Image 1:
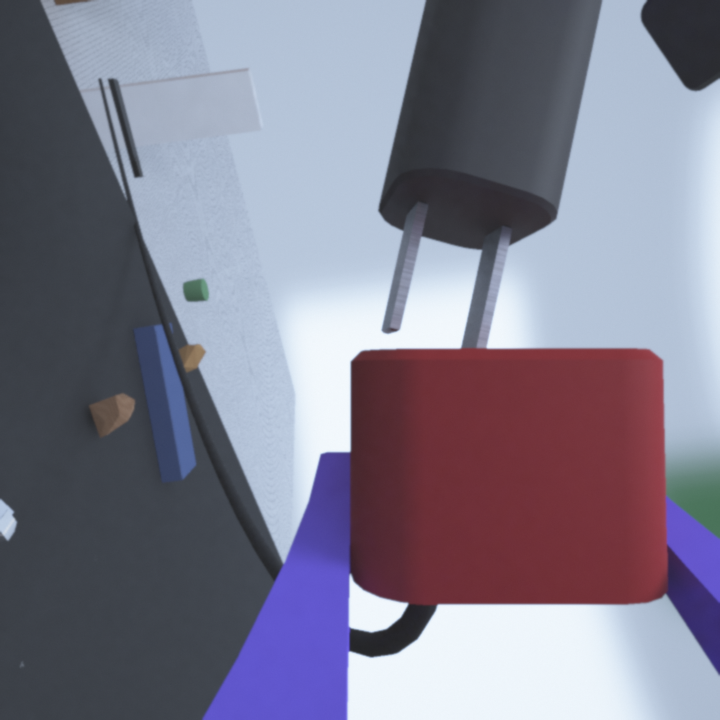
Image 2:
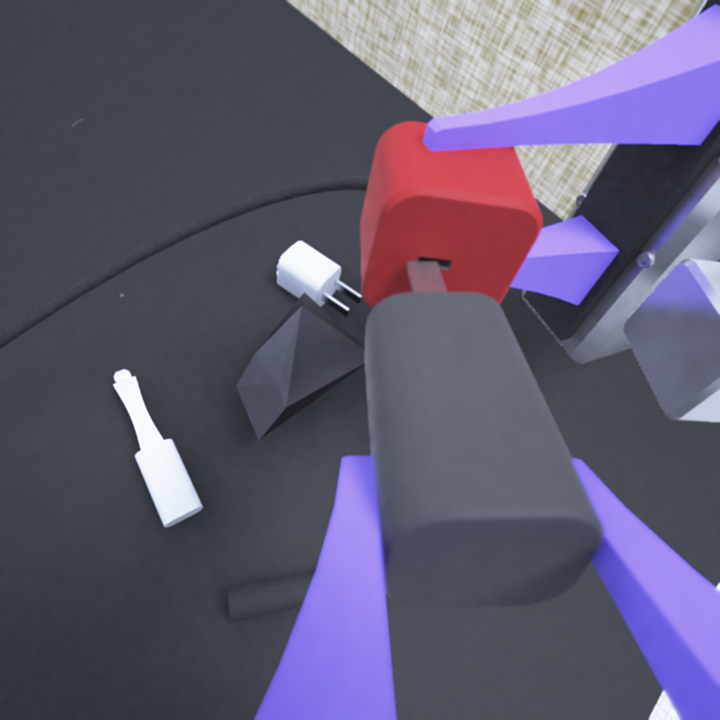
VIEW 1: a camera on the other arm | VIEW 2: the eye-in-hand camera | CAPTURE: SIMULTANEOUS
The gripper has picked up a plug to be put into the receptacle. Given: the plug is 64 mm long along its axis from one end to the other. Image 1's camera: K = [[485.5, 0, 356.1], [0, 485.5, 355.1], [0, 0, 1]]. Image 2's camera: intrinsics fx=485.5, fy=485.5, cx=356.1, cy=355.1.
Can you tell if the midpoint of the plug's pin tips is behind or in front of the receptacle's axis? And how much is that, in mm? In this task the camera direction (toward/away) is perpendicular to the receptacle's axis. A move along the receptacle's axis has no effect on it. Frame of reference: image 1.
behind, 2 mm
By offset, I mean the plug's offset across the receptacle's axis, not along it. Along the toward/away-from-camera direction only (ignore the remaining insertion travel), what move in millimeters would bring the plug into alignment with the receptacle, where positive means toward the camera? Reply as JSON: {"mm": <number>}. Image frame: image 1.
{"mm": 2}
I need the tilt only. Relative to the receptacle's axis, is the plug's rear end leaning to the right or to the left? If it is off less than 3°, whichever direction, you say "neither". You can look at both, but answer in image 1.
right
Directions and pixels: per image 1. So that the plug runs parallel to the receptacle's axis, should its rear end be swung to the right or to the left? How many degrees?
left, 12°
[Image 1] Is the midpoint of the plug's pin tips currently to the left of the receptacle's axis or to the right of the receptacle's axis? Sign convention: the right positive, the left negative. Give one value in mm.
0
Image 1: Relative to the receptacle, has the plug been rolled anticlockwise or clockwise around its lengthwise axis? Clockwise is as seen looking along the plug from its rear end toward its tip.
anticlockwise
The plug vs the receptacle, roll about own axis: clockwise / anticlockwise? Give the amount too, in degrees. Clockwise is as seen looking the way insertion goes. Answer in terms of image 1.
anticlockwise, 9°
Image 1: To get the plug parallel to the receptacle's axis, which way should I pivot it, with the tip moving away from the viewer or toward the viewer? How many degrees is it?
away, 3°
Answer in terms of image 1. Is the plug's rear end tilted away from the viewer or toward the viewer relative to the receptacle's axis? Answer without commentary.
away
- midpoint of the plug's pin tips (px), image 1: (431, 342)
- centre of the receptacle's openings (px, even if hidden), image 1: (434, 354)
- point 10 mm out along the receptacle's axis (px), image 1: (433, 283)
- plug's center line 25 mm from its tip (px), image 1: (467, 178)
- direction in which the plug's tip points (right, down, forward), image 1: [-0.22, 0.97, -0.05]
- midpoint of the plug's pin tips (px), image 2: (418, 289)
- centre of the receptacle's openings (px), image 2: (425, 284)
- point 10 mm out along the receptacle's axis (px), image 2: (430, 317)
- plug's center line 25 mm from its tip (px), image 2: (437, 361)
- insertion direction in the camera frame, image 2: [-0.01, -0.79, 0.61]
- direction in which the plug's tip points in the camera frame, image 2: [-0.03, -0.63, 0.77]
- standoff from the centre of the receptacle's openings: 2 mm
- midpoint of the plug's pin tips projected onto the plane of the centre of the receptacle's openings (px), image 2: (418, 284)
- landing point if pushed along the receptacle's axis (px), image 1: (431, 354)
